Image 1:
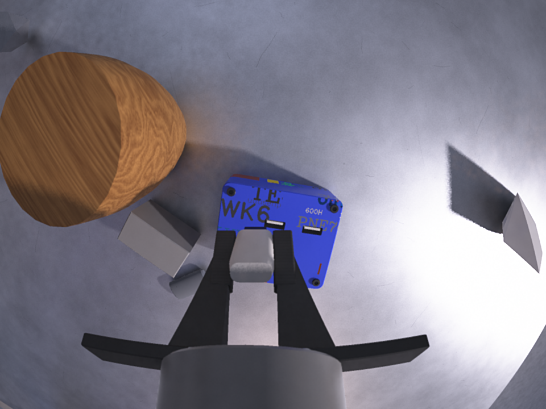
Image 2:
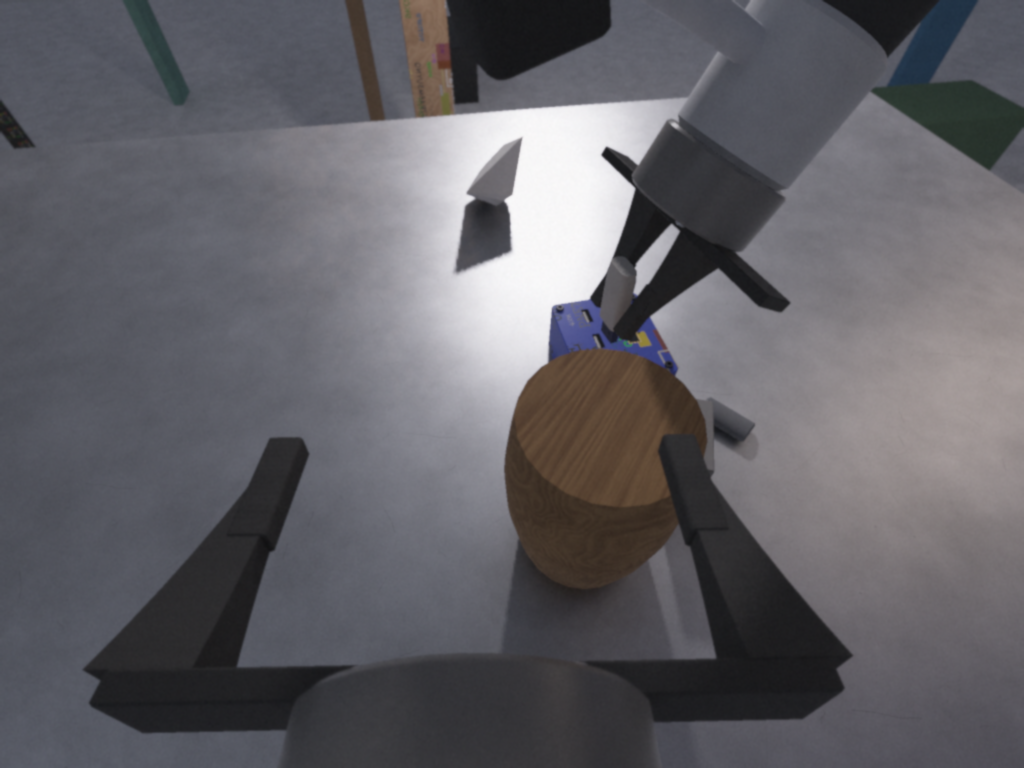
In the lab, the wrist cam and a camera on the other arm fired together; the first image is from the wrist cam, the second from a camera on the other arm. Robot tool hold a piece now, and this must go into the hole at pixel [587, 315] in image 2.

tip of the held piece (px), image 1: (255, 230)
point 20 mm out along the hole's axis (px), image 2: (591, 291)
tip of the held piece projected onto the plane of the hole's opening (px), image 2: (604, 353)
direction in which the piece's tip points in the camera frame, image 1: [-0.02, -0.24, 0.97]
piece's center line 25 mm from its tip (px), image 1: (253, 247)
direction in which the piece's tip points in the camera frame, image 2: [-0.01, 0.61, 0.79]
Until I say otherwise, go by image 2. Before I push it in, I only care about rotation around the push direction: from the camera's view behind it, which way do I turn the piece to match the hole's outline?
Clockwise
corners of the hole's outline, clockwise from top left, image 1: (303, 225), (323, 228), (321, 235), (301, 232)
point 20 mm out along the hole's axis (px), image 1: (317, 242)
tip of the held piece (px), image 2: (608, 336)
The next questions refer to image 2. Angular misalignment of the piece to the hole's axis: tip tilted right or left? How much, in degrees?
0°
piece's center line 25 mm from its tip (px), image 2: (615, 304)
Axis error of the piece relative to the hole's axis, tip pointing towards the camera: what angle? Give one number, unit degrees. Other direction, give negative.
0
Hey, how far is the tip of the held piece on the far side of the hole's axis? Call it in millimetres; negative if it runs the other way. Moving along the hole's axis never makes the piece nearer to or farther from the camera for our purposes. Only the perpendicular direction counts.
-30
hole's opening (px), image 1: (312, 230)
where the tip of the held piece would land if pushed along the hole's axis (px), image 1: (256, 222)
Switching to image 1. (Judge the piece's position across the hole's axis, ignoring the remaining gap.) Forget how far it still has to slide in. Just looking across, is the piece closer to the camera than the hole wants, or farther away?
closer
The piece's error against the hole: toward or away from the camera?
Toward
